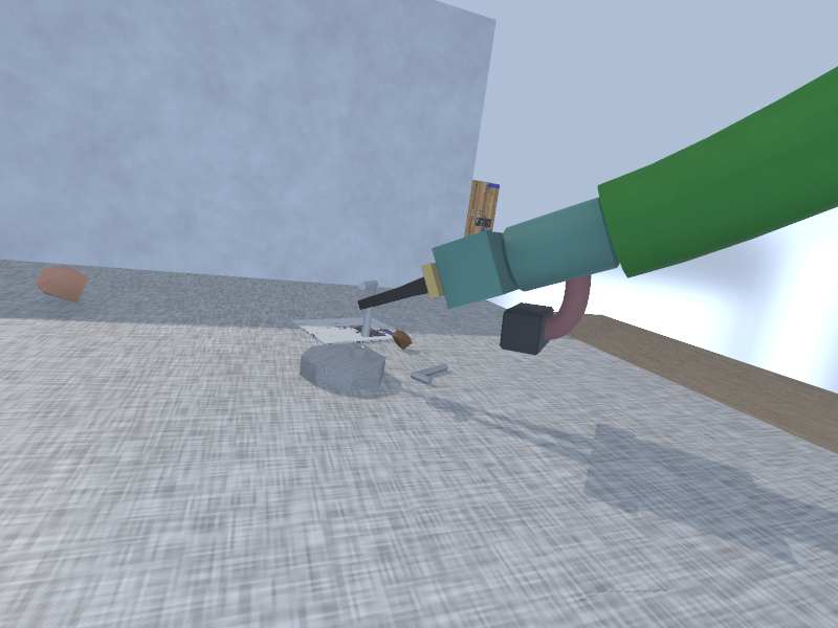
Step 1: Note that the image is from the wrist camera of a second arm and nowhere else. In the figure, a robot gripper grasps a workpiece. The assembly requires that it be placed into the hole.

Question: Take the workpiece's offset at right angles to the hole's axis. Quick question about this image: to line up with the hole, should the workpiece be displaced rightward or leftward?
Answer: It should be displaced leftward.

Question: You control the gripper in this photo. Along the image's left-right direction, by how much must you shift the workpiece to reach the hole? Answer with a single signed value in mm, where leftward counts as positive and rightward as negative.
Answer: +3 mm

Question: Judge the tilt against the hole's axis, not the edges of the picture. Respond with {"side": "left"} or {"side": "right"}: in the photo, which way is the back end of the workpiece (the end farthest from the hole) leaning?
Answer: {"side": "right"}
